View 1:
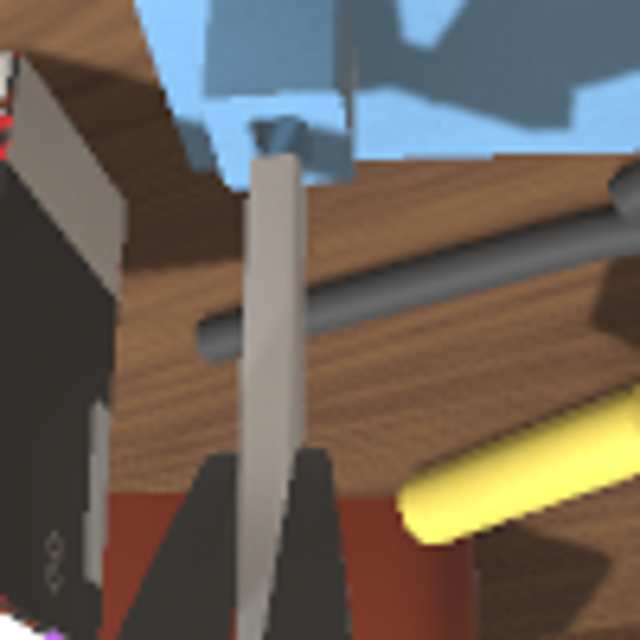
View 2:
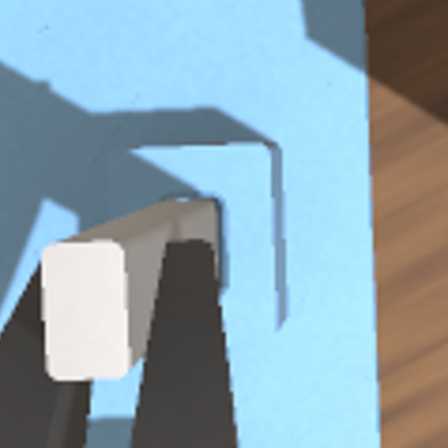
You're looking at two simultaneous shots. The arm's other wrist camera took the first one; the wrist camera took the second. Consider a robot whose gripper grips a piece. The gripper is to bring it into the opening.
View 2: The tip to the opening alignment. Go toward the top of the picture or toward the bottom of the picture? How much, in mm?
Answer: down, 0.1 mm
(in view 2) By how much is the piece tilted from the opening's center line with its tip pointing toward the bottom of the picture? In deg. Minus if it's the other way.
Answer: 0
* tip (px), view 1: x=278, y=176
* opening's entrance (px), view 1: x=280, y=142
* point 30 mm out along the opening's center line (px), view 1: x=271, y=433
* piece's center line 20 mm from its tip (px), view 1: x=273, y=369
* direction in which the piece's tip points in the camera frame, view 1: [-0.04, -0.96, 0.28]
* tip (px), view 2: x=187, y=248
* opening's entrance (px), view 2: x=192, y=245
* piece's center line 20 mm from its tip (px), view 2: x=154, y=268
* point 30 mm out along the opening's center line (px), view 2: x=141, y=277
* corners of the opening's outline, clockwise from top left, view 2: x=160, y=198, x=220, y=195, x=224, y=292, x=165, y=294
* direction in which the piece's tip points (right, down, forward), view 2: [-0.02, -0.15, 0.99]
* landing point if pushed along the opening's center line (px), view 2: x=193, y=244
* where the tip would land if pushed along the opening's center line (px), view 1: x=280, y=142
